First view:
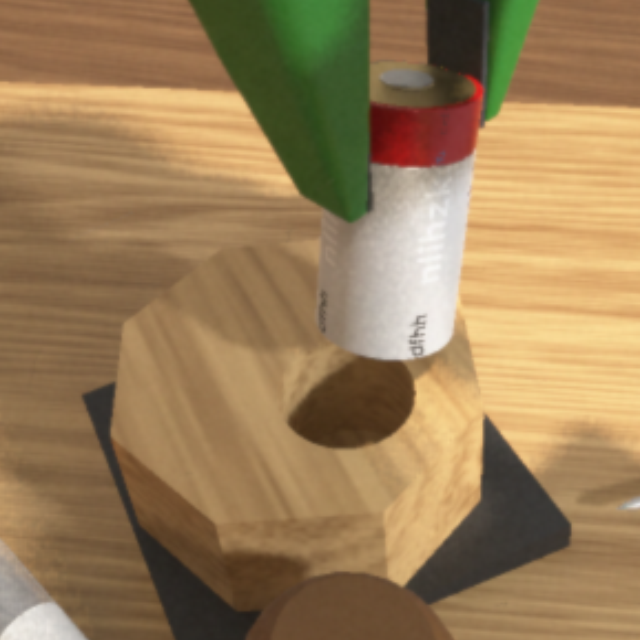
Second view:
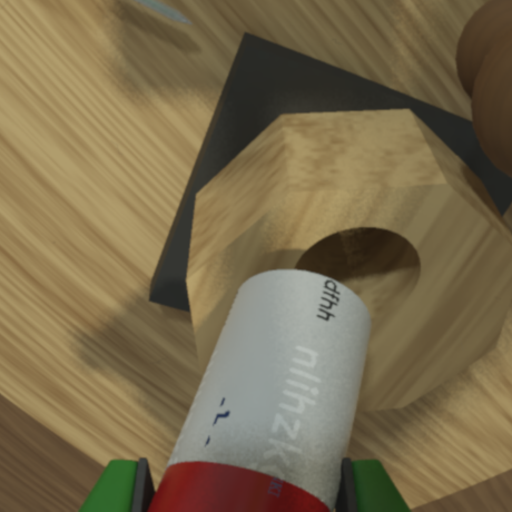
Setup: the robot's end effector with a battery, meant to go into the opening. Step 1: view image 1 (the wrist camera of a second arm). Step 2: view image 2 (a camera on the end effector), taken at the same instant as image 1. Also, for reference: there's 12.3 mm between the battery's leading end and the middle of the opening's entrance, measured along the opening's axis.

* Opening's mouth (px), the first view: (346, 392)
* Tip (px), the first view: (383, 322)
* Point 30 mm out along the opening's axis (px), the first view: (338, 306)
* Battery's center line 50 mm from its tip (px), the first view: (401, 130)
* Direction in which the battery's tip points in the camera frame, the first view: [-0.03, 0.90, 0.43]
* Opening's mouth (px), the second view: (356, 278)
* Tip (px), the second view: (302, 316)
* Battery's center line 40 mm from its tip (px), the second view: (257, 465)
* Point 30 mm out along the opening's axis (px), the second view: (376, 369)
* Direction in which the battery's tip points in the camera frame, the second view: [0.28, -0.52, 0.81]
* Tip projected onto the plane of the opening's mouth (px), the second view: (298, 281)
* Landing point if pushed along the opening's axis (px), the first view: (385, 356)
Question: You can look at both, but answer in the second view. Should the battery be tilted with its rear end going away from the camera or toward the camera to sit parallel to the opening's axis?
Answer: Toward
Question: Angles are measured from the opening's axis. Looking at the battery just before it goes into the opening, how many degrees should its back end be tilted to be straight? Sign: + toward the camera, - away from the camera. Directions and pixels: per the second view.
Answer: +2°
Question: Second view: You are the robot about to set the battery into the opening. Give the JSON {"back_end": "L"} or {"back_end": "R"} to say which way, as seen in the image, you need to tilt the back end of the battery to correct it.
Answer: {"back_end": "R"}
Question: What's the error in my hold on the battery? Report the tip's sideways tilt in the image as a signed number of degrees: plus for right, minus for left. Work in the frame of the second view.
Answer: 17°
